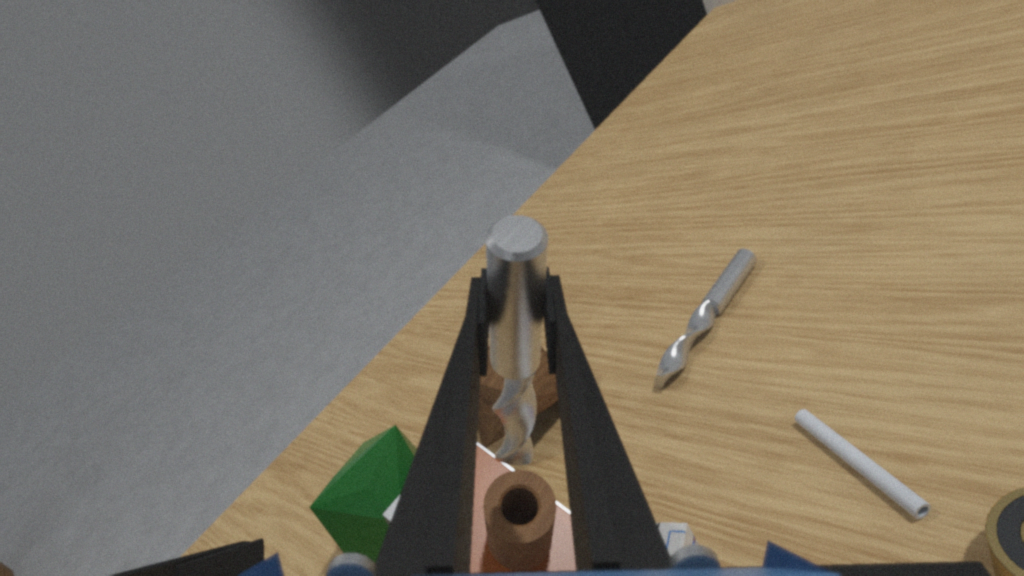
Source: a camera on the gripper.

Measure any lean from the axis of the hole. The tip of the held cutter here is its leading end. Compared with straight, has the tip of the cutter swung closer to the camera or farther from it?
closer
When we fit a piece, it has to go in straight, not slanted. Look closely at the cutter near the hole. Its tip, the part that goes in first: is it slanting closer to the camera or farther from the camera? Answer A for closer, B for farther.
A
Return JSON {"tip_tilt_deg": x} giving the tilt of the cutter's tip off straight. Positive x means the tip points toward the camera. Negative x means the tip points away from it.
{"tip_tilt_deg": 2.4}
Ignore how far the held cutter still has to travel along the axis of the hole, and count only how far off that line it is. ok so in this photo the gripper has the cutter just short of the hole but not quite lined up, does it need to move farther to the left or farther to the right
farther to the right
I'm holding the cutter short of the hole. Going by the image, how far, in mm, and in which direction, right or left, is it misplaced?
1.9 mm, left
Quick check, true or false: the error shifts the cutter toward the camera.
False
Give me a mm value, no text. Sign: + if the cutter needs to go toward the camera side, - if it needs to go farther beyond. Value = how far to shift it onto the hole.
6.3
